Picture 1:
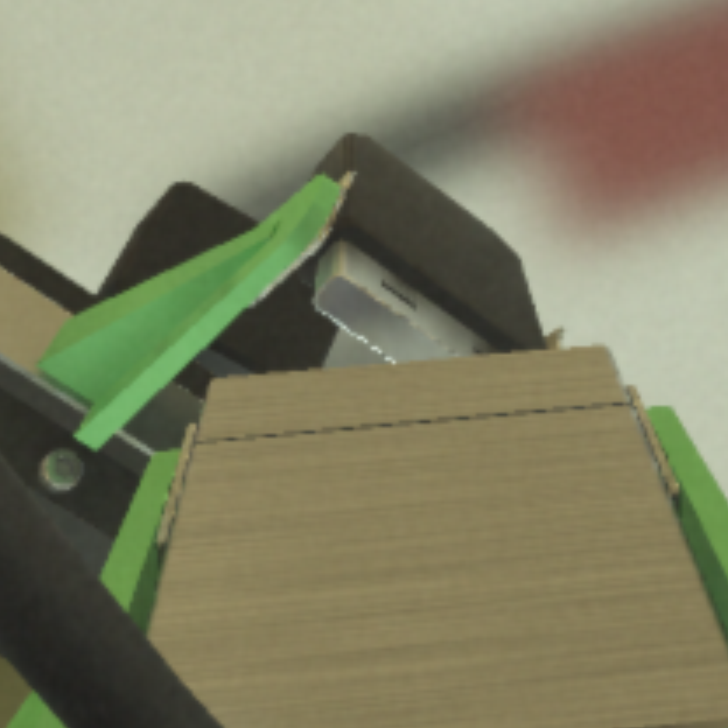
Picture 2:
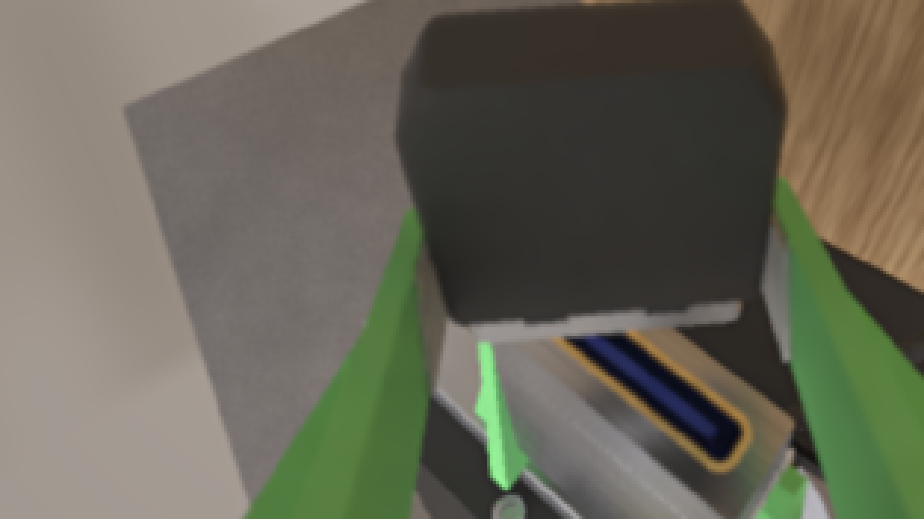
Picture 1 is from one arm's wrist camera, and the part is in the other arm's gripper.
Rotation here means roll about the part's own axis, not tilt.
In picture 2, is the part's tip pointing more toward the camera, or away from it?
away
